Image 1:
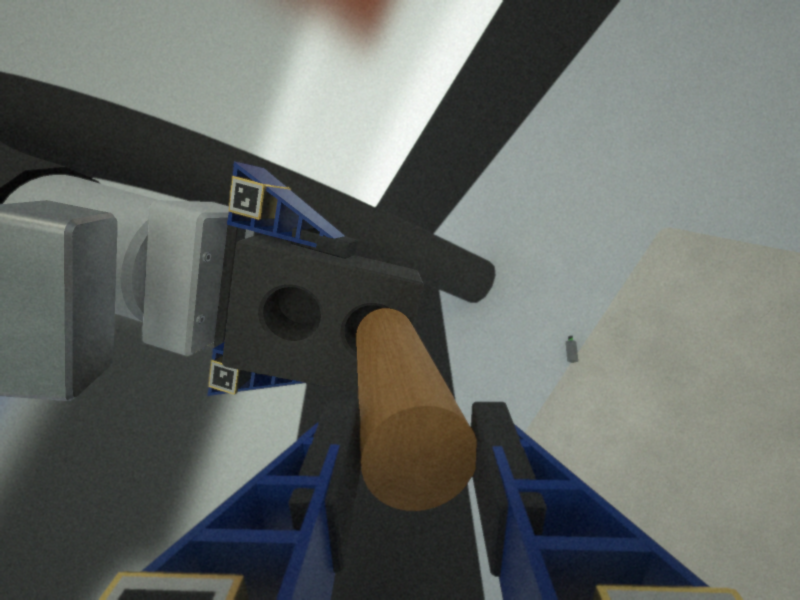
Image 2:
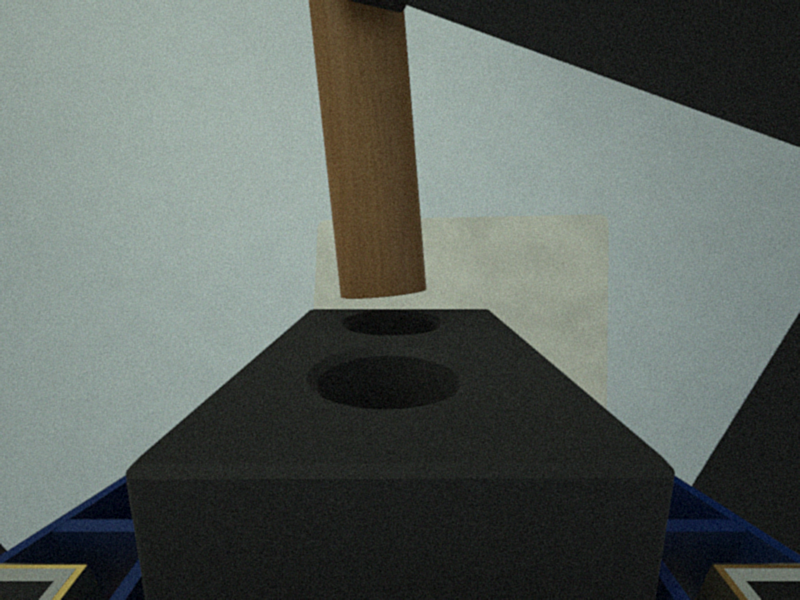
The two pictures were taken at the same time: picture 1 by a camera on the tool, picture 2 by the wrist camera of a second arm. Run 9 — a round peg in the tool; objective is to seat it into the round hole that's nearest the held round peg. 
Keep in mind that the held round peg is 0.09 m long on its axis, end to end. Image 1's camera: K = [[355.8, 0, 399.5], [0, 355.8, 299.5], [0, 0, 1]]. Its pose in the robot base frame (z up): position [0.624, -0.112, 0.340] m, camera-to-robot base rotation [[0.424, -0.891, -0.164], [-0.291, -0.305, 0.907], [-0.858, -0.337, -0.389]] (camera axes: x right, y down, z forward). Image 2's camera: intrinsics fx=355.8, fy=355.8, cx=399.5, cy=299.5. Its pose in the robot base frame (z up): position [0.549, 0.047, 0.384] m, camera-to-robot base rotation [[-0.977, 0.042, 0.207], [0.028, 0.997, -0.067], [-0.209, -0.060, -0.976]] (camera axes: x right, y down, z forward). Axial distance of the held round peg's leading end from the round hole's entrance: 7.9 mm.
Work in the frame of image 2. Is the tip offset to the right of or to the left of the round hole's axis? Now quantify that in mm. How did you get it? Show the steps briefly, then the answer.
Tip at (383, 292), round hole at (392, 321)
Gap along the axis ≈ 7.9 mm
Pushed straight in, it lands at (384, 316)
Its miss has a component of 8.3 px left
Scale that way ≈ 3.18 px/mm
Offset = 8.3 / 3.18 = 2.6 mm
Final answer: 2.6 mm left
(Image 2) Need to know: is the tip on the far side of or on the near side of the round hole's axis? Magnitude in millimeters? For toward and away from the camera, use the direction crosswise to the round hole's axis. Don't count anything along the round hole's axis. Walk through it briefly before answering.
Image 2: tip at (383, 292), round hole at (392, 321)
Image 1: tip at (385, 336), round hole at (372, 332)
Let g be the gap along the axis, d the offset away from image 2's camera, and s the offset to the right in image 2
s ≈ -2.6 mm
In image 2 it looks 9.1 mm out along the axis: 0.97 g + 0.24 d = 9.1
In image 1 it looks 6.3 mm across the axis (right is positive): 0.99 d - 0.11 s = 6.3
Solving: g = 7.9 mm, d = 6.1 mm
Final answer: 6.1 mm to the far side
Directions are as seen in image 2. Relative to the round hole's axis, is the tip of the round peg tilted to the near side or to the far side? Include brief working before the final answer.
If it were straight, the round peg would be seen about 81° from end-on
It's seen about 85° from end-on
Its tail end leans 85 - 81 = 4° to the far side, so its tip points to the near side
Final answer: Near side
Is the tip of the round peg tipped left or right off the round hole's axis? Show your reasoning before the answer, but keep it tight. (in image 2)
Tip at (383, 292)
50 mm back along its center line: (368, 129)
If it were straight, that would be at (382, 124)
The difference has a component of 14.2 px left
At about 3.36 px/mm, that's 14.2 / 3.36 = 4.2 mm
Its tail end leans asin(4.2 / 50) = 5° that way, so its tip points right
Final answer: Right
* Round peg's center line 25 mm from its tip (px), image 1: (391, 355)
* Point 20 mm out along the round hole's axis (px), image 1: (370, 349)
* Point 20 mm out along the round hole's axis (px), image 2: (392, 255)
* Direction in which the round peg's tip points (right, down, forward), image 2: [0.09, 0.99, 0.12]
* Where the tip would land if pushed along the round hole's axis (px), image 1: (385, 330)
